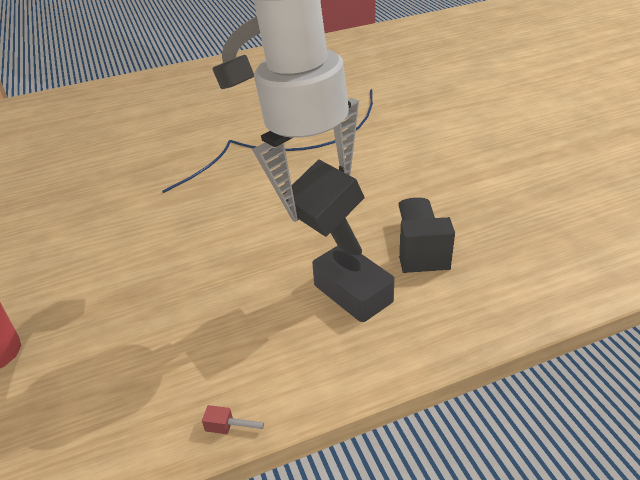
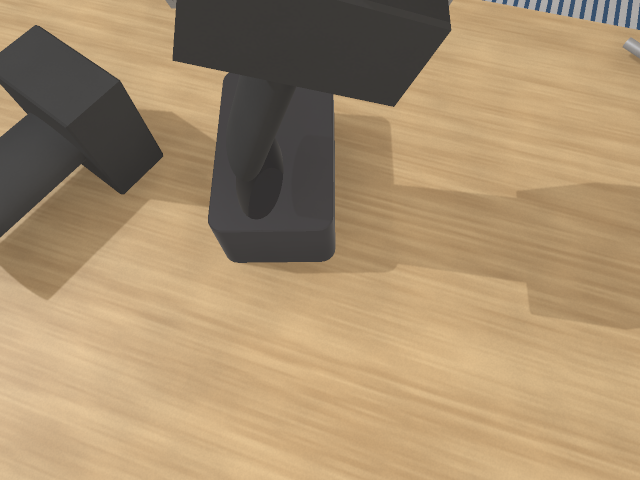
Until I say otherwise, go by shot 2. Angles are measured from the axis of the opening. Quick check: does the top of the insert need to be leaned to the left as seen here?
Yes.
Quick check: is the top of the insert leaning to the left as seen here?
No.
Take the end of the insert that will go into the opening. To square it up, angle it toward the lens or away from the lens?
Toward the lens
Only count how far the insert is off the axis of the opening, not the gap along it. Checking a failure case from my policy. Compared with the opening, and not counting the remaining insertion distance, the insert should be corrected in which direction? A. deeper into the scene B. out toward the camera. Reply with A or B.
B
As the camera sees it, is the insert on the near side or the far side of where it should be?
the far side
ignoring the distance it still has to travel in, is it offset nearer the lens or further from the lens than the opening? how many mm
further from the lens, 3 mm
